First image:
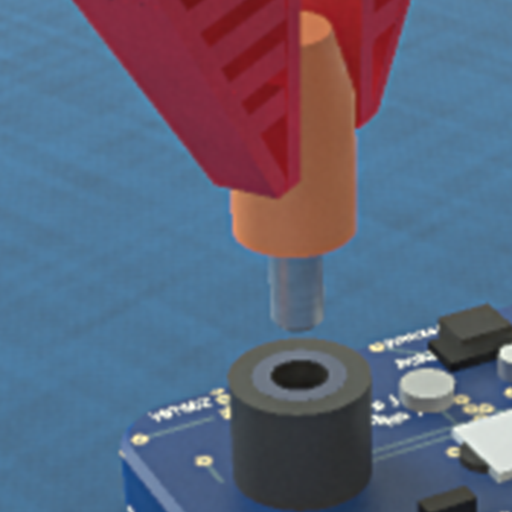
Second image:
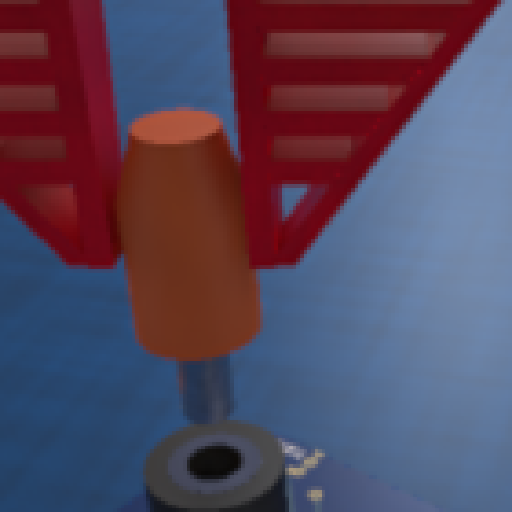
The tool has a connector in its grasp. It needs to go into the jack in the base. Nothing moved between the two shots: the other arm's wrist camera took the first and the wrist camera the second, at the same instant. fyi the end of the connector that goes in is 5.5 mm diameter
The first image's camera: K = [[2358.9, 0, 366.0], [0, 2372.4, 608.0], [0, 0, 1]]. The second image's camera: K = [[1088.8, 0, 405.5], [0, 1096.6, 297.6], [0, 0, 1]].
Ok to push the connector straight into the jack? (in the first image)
Yes. It's lined up and straight, so slide it straight in.
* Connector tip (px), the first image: [297, 322]
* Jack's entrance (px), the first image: [299, 375]
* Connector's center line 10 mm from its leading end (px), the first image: [295, 235]
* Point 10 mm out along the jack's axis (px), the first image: [296, 291]
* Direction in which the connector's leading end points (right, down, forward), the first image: [0.01, 0.79, 0.61]
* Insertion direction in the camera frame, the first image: [0.01, 0.79, 0.61]
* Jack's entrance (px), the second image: [214, 462]
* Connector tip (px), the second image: [209, 414]
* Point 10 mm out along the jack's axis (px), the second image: [206, 386]
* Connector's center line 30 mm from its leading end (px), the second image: [178, 147]
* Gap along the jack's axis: 6.4 mm
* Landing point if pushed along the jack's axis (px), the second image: [215, 462]
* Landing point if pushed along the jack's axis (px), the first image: [299, 375]
